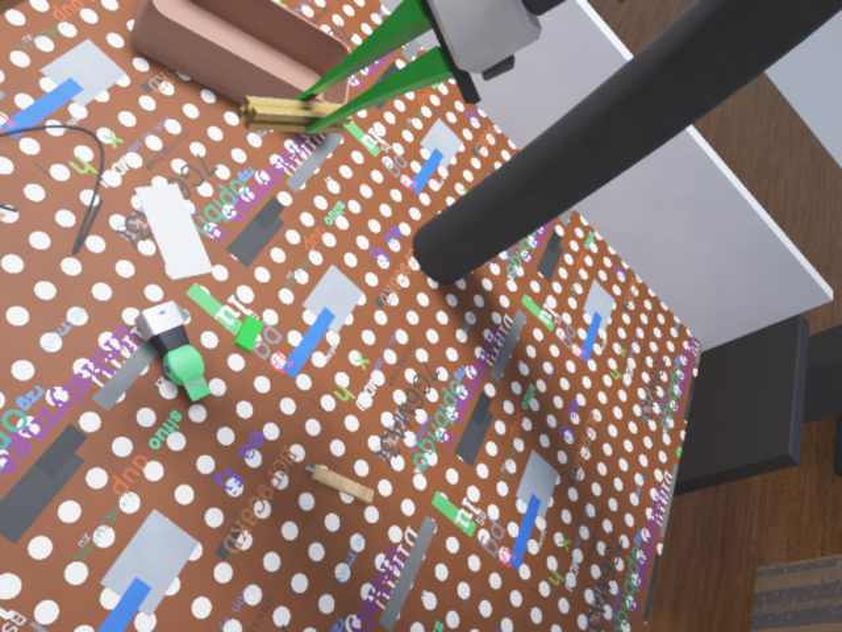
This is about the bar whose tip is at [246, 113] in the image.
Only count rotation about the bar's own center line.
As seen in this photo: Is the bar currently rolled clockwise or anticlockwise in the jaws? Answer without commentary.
anticlockwise

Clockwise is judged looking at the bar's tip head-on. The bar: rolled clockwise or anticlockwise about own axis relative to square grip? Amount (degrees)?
19 degrees anticlockwise

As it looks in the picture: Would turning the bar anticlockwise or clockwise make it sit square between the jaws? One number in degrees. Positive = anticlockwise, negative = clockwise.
-19
